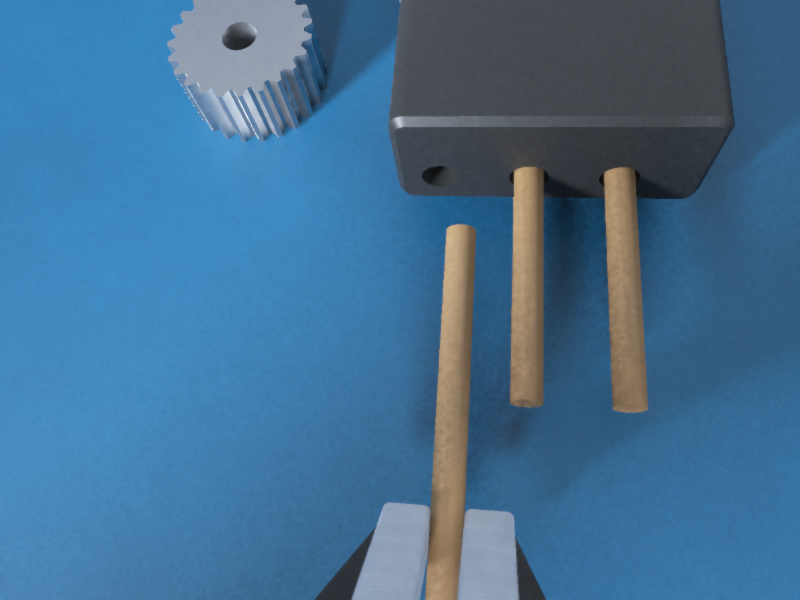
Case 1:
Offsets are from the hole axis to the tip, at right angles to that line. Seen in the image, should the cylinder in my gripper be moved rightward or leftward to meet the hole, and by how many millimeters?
Leftward, 4.9 mm
